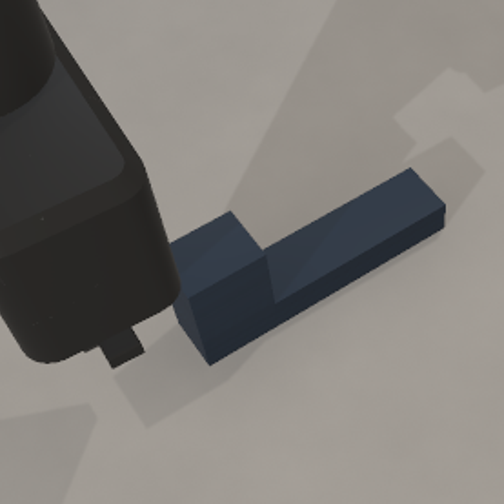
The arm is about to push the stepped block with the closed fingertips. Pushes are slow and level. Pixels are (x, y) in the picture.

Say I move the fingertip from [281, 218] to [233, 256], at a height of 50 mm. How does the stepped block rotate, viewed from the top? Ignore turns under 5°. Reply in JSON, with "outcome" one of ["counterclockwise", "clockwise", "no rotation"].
{"outcome": "no rotation"}
